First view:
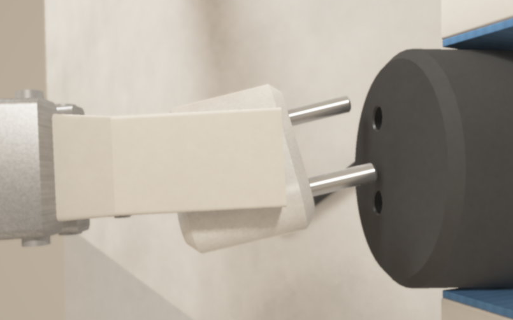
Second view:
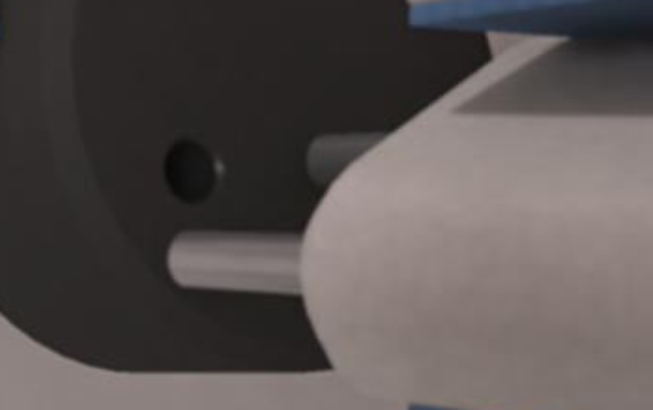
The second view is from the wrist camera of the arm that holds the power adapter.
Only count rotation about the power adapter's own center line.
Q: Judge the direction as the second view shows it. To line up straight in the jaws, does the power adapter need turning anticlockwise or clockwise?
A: Clockwise
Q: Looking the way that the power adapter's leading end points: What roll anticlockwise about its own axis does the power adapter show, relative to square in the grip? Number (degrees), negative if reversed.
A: 25
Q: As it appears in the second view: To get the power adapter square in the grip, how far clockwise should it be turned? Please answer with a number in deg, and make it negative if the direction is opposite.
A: 25
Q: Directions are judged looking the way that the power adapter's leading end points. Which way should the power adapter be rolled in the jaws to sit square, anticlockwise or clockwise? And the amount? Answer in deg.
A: Clockwise, 25°
